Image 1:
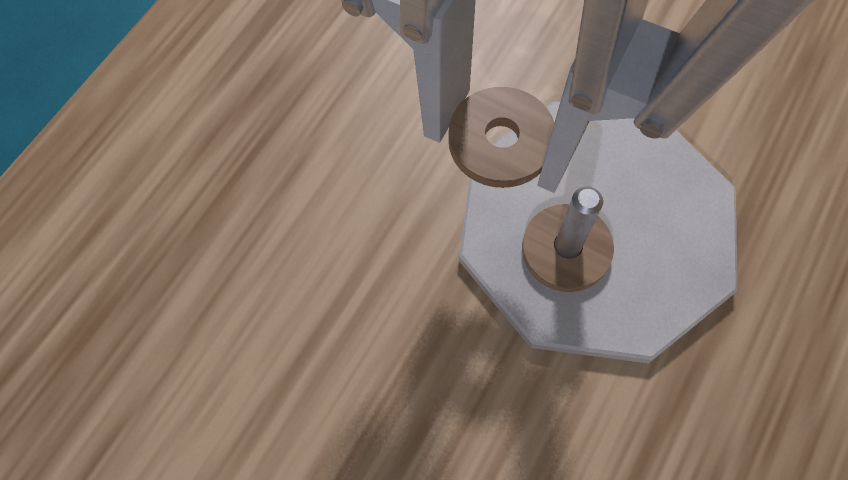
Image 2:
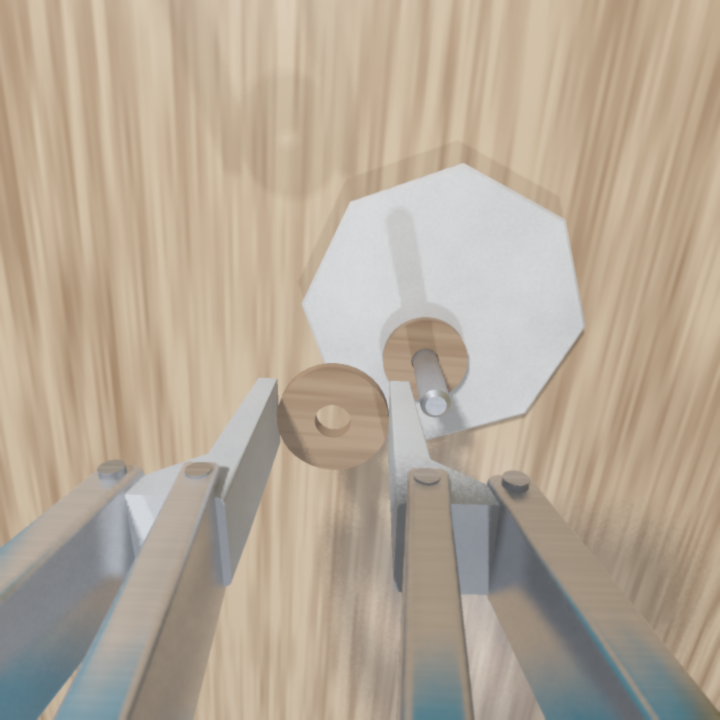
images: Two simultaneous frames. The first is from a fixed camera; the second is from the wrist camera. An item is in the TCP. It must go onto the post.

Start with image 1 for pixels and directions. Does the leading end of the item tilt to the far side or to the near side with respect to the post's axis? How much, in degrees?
0°

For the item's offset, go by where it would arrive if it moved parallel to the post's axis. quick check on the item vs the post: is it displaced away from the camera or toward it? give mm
away from the camera, 6 mm
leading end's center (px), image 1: (501, 140)
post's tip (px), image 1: (588, 198)
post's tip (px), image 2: (436, 405)
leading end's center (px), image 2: (334, 413)
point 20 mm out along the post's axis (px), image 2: (444, 441)
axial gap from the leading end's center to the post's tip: 0.8 cm
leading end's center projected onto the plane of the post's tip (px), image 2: (336, 400)
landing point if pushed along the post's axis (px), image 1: (498, 155)

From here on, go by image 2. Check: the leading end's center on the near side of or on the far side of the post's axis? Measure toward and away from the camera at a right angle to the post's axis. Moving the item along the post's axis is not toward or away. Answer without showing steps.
near side
